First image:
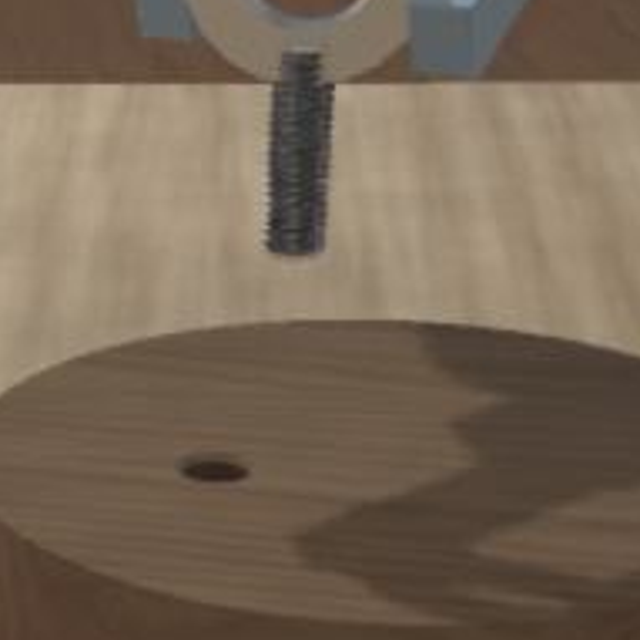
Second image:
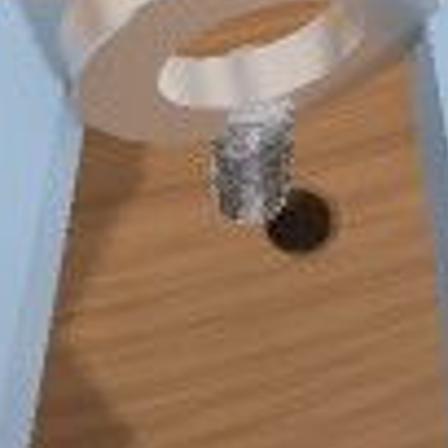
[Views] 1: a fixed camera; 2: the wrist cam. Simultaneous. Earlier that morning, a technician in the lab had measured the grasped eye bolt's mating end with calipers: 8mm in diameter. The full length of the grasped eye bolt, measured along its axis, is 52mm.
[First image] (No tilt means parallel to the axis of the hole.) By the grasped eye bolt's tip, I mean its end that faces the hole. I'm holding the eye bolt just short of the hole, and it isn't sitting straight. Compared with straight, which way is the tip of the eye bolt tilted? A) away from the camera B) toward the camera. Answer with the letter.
A

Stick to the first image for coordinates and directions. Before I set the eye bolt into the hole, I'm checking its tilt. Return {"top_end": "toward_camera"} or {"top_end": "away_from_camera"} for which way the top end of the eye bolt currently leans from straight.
{"top_end": "toward_camera"}
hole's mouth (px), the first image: [216, 467]
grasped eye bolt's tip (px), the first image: [294, 249]
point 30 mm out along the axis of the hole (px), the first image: [226, 246]
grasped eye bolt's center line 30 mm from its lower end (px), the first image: [306, 17]
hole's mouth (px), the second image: [298, 219]
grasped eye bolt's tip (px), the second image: [250, 191]
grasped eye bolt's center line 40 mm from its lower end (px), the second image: [254, 14]
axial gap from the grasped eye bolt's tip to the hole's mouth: 29.4 mm
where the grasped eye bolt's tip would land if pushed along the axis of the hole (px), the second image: [242, 251]
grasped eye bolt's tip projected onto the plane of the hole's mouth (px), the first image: [281, 466]

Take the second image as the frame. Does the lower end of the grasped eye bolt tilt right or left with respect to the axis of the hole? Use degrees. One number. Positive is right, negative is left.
+1
